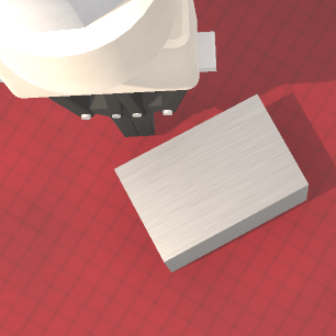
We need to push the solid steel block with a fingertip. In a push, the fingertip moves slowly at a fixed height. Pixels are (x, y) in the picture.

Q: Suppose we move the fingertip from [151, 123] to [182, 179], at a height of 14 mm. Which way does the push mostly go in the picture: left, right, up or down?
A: down

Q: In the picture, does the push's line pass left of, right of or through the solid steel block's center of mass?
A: Left of it

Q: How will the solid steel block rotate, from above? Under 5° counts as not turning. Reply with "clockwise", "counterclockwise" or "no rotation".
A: counterclockwise
